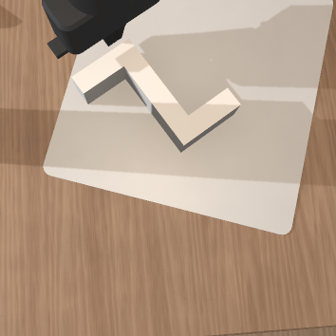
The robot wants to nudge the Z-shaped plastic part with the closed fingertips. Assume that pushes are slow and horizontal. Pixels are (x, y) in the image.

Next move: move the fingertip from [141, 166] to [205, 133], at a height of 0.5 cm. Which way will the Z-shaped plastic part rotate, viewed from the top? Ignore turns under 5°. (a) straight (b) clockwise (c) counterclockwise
c
